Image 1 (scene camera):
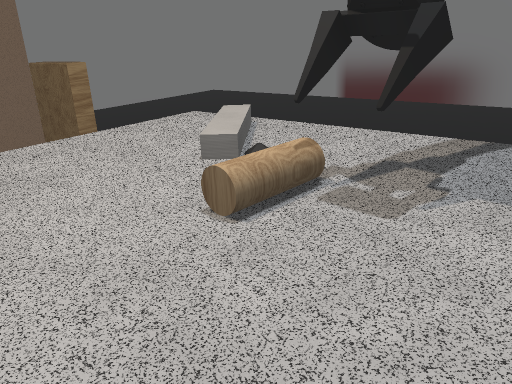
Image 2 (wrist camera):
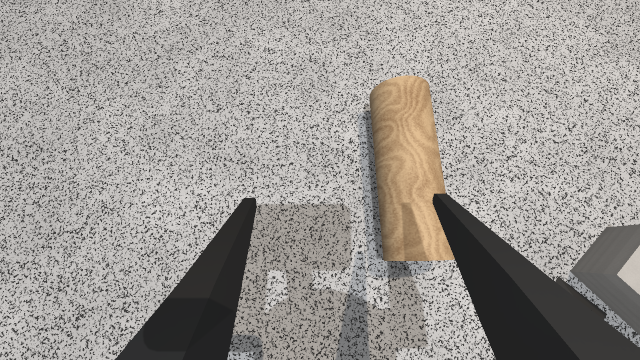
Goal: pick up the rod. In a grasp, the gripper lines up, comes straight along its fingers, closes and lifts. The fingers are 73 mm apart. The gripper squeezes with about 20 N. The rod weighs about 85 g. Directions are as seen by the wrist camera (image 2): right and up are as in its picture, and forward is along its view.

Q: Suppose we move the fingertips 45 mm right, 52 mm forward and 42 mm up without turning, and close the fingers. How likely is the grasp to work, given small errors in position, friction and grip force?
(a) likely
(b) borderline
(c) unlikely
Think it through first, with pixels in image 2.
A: Open fingertips: (350, 124) and (470, 121)
Their height above the table: 37 mm
Way in: clear.
The fingers overlap it by 7 mm from their tips.
They meet a corner or a slope.
That's too steep for friction to hold.
Answer: c
